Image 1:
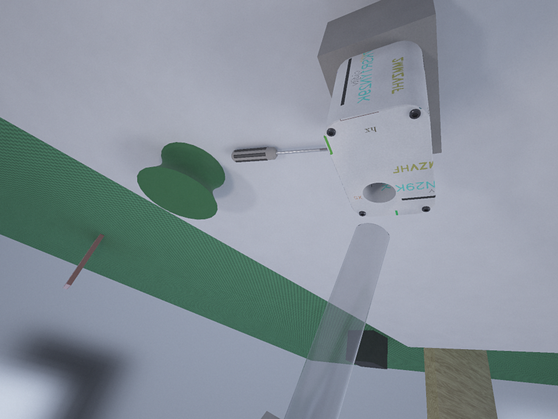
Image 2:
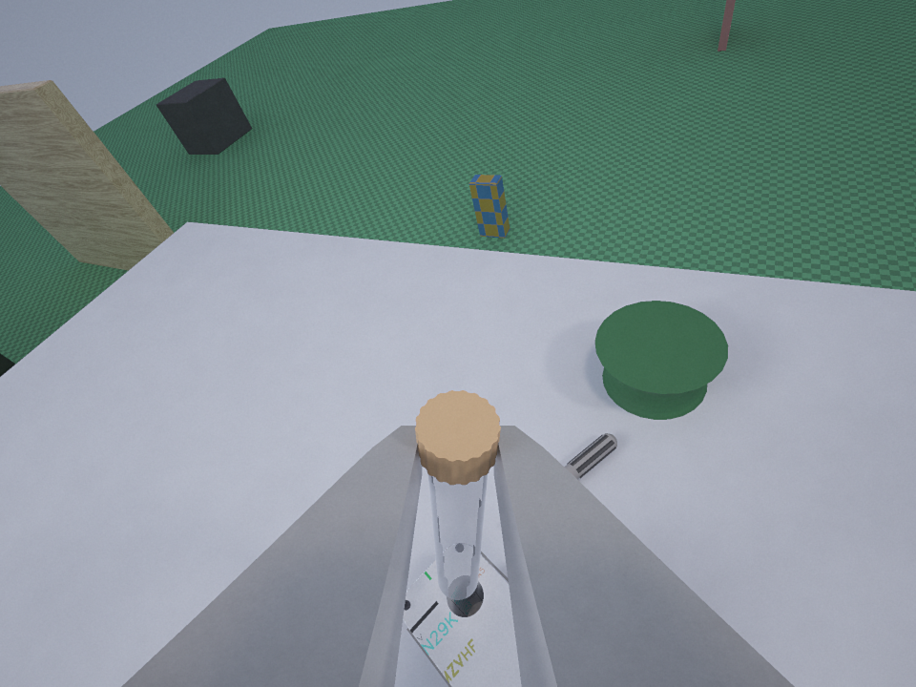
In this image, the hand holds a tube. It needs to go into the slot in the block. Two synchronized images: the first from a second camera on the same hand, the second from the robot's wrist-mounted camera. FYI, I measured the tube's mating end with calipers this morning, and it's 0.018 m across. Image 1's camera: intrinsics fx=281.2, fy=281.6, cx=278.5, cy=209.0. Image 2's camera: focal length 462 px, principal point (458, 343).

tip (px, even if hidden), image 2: (457, 578)
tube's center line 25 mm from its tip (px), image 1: (359, 272)
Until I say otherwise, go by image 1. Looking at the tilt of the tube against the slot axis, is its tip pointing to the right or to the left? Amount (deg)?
12° right
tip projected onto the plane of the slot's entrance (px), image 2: (470, 595)
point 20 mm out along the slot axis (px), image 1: (377, 221)
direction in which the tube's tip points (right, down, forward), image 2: [0.00, 0.71, 0.71]
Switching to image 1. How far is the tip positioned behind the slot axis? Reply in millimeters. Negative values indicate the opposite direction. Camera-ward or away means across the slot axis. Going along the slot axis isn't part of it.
-1.2
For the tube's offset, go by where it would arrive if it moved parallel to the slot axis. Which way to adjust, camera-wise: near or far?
Far.
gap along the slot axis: 28.5 mm
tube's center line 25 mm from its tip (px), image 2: (457, 557)
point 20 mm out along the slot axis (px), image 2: (456, 584)
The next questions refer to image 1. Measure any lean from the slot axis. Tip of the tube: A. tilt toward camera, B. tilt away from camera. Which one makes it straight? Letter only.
A
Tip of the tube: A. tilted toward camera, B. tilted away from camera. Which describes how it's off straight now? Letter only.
B
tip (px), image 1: (372, 232)
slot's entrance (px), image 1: (378, 193)
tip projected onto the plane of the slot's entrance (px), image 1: (374, 191)
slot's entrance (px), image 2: (465, 595)
